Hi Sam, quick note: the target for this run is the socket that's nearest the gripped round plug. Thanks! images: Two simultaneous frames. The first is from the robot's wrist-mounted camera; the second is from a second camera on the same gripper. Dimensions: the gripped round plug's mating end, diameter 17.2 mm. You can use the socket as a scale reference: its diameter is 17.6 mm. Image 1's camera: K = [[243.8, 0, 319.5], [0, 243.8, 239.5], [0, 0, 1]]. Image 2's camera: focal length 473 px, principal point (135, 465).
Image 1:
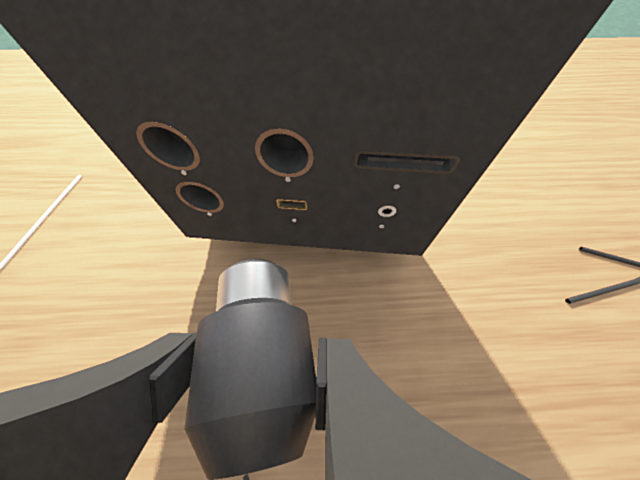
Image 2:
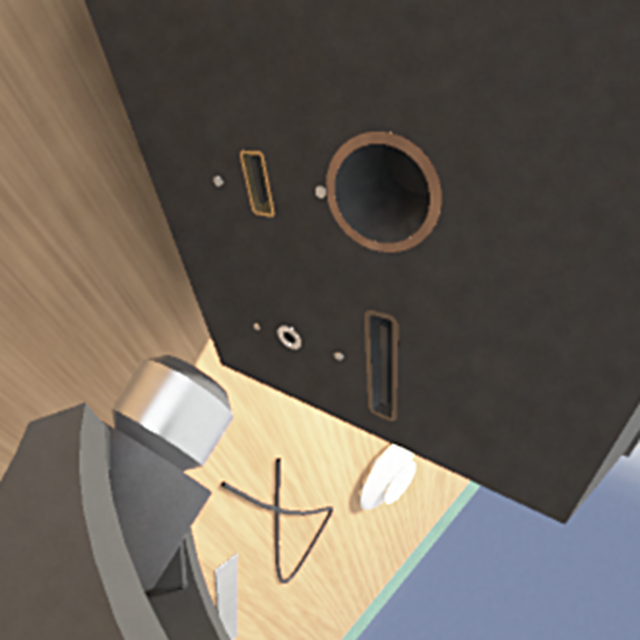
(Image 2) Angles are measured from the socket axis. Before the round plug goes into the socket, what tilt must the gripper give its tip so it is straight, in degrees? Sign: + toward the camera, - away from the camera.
-7°
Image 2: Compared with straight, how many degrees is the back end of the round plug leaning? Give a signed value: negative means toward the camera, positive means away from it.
+7°
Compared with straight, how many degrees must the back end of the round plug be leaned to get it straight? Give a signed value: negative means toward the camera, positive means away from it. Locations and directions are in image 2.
-7°
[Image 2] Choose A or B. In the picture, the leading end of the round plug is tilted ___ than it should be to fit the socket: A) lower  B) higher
B
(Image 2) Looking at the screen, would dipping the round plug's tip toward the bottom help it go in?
Yes
